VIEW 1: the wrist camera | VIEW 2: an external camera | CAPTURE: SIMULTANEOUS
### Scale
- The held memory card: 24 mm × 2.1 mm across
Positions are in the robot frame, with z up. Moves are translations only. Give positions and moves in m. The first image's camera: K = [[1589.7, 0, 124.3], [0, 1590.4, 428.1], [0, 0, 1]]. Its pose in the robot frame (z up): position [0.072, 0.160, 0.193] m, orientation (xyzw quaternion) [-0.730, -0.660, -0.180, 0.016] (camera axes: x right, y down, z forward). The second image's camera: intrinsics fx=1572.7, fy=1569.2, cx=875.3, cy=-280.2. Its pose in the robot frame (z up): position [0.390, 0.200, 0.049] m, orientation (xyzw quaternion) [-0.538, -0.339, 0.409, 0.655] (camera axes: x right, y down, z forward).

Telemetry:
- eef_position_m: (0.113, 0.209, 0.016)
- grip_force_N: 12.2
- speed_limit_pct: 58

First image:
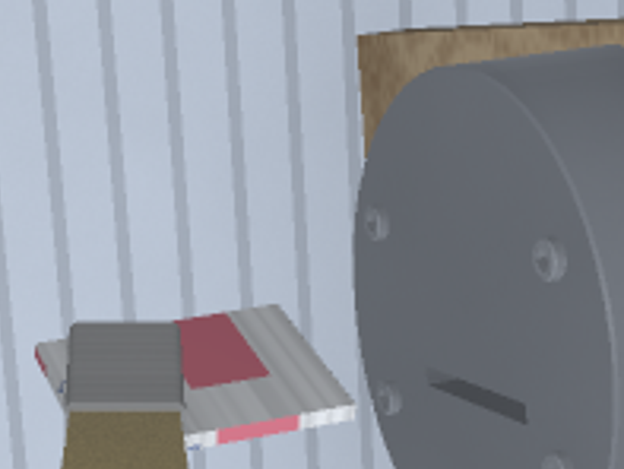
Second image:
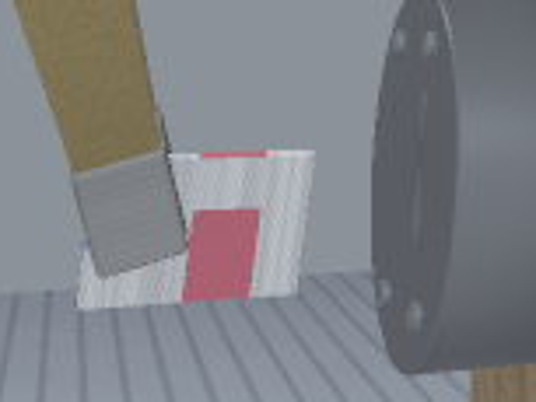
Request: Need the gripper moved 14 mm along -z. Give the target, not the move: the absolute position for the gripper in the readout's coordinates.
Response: (0.113, 0.209, 0.002)
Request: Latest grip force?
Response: 12.2 N
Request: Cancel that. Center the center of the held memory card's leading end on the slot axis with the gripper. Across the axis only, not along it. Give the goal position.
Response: (0.119, 0.209, 0.025)
